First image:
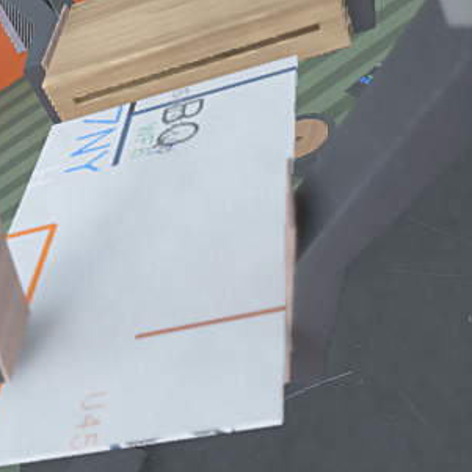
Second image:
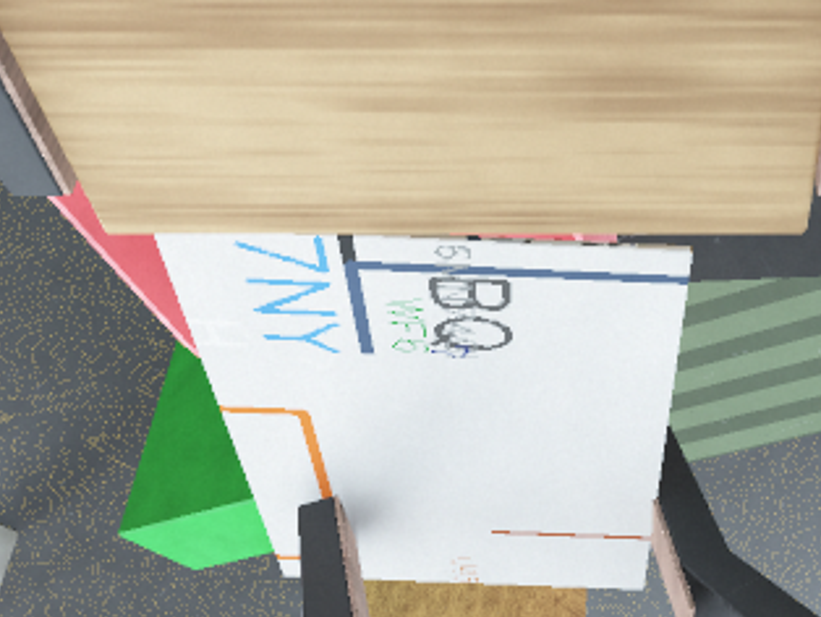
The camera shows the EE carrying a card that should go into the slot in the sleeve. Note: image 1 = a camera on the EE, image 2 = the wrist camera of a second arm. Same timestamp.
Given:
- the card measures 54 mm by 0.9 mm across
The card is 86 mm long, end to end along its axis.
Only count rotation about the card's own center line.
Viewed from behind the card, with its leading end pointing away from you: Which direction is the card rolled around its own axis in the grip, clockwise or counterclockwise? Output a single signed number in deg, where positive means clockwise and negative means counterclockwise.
-18
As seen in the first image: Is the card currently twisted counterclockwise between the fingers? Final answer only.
yes
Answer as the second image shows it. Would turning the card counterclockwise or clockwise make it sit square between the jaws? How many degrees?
counterclockwise, 18°
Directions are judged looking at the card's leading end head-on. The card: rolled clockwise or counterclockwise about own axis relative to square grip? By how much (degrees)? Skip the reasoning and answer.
clockwise, 18°
